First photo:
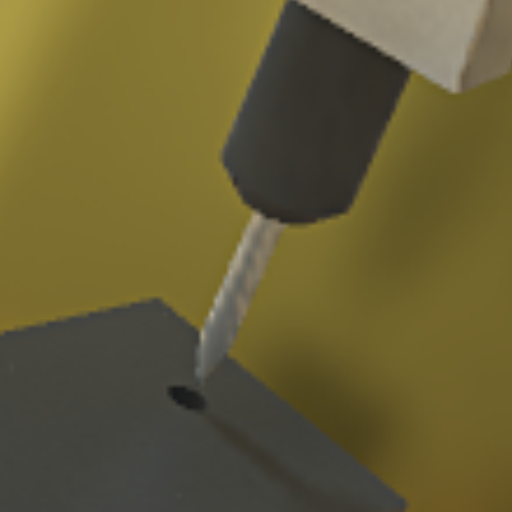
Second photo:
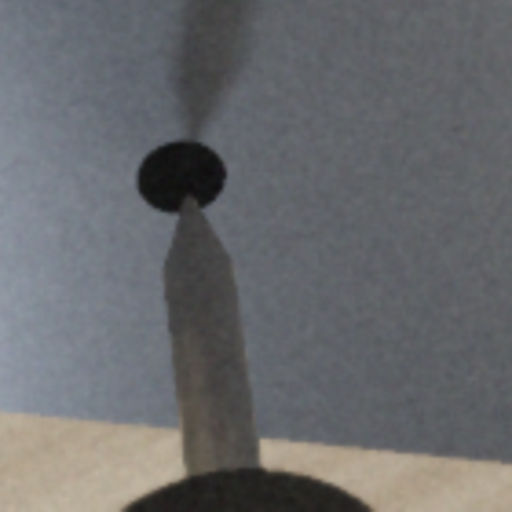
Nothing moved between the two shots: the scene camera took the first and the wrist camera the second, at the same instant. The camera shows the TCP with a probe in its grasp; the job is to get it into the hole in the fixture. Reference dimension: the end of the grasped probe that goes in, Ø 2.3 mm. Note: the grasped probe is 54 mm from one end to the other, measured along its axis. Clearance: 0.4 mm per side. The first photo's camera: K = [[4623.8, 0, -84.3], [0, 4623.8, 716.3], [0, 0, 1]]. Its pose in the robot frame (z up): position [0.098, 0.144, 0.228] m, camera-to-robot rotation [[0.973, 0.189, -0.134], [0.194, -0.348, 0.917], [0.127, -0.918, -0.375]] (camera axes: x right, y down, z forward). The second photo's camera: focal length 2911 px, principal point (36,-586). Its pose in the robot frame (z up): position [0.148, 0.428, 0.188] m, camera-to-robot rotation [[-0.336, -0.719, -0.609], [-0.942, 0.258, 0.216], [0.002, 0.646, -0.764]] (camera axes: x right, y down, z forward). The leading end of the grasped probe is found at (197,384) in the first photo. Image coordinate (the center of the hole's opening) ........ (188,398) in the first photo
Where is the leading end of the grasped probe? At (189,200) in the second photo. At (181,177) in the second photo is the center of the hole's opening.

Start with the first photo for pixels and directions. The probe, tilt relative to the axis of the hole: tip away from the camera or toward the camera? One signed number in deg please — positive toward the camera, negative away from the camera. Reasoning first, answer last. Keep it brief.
If it were straight, the probe would be seen about 63° from end-on
It's seen about 65° from end-on
Its tail end leans 65 - 63 = 2° away from the camera, so its tip points toward the camera
So: 2

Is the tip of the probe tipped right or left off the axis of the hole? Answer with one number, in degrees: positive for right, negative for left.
1

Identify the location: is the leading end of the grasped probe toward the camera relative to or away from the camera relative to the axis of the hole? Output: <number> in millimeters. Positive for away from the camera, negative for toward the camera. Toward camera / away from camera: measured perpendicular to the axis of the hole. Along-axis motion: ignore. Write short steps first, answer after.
The first photo: tip at (197,384), hole at (188,398)
The second photo: tip at (189,200), hole at (181,177)
Let g be the gap along the axis, d the offset away from the first photo's camera, and s the offset to the right in the first photo
s ≈ 0.1 mm
In the first photo it looks 1.2 mm out along the axis: 0.89 g + 0.46 d = 1.2
In the second photo it looks 0.1 mm across the axis (right is positive): -0.98 d - 0.18 s = 0.1
Solving: g = 1.4 mm, d = -0.1 mm
So: -0.1

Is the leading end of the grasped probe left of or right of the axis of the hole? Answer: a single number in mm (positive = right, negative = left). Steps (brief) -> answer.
Tip at (197,384), hole at (188,398)
Gap along the axis ≈ 1.4 mm
Pushed straight in, it lands at (189,400)
Its miss has a component of 2.0 px right
Scale that way ≈ 14.37 px/mm
Offset = 2.0 / 14.37 = 0.1 mm
So: 0.1
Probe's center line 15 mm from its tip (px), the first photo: (277,199)
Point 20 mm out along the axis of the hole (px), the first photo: (300,158)
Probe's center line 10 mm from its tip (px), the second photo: (217,423)
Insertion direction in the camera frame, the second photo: [-0.06, -0.39, 0.92]
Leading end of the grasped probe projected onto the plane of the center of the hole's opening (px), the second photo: (184,172)
